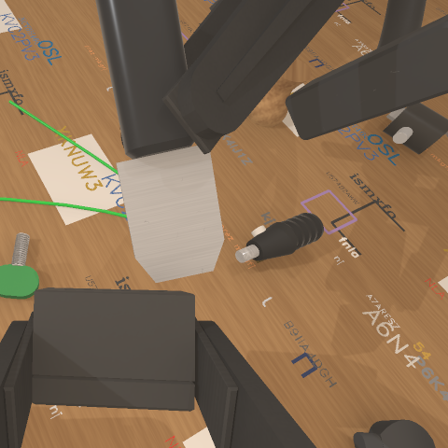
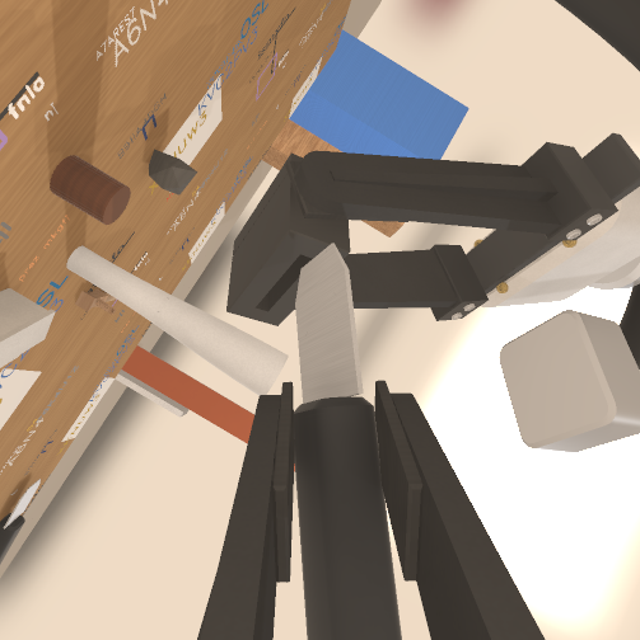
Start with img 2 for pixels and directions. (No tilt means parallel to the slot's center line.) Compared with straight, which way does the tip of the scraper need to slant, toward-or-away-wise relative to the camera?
Away from the camera
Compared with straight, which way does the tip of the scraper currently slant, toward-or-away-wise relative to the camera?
Toward the camera
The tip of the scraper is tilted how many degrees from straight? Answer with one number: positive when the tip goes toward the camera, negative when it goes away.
+17°
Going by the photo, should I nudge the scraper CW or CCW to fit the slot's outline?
Nudge it 3° CW.
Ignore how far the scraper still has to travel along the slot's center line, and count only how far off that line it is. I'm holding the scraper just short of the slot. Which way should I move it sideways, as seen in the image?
Left.
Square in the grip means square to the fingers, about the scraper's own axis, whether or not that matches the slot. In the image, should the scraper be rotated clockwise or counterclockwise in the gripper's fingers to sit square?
counterclockwise
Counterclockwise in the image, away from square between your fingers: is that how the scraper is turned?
No
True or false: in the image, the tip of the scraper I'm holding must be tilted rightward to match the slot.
True
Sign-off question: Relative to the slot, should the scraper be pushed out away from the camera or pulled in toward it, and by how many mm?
Out away from the camera, 18 mm
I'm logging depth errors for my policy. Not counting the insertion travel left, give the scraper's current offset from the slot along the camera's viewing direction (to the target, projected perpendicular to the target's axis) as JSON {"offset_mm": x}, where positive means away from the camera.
{"offset_mm": -18}
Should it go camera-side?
No.
